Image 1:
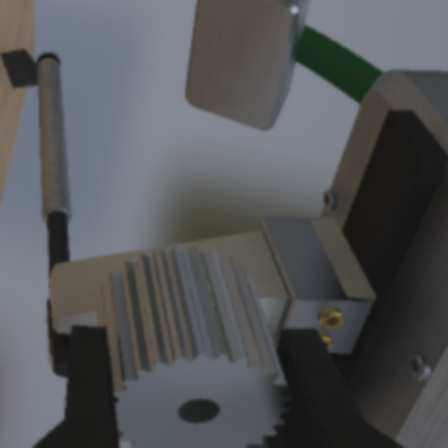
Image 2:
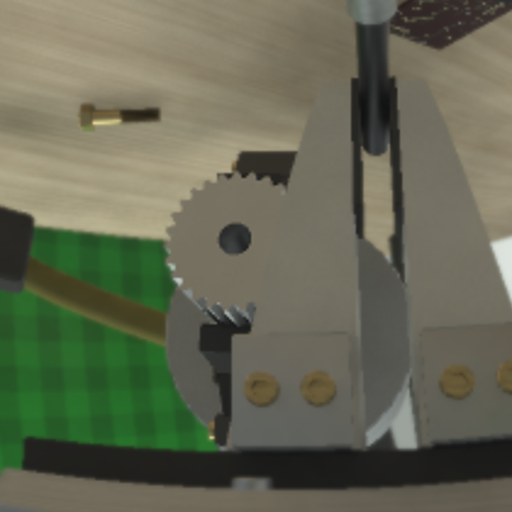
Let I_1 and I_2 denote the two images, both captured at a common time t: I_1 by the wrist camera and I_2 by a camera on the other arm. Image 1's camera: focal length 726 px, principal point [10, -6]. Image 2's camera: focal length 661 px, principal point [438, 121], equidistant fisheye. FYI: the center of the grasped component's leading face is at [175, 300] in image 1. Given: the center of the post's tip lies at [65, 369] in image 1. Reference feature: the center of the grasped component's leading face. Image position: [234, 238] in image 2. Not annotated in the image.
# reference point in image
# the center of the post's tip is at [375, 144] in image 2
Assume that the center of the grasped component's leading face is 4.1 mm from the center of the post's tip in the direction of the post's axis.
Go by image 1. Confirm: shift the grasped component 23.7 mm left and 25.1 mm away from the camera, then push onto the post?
Yes. It's already straight, so go ahead.
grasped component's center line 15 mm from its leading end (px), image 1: [191, 375]
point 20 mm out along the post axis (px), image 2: [377, 186]
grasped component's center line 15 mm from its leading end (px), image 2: [249, 263]
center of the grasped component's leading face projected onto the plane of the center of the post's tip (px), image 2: [230, 231]
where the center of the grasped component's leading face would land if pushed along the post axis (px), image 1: [171, 282]
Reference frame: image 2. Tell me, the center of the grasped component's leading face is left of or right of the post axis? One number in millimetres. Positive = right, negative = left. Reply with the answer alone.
-32.9
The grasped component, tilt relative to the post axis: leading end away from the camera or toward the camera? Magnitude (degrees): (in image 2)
0°
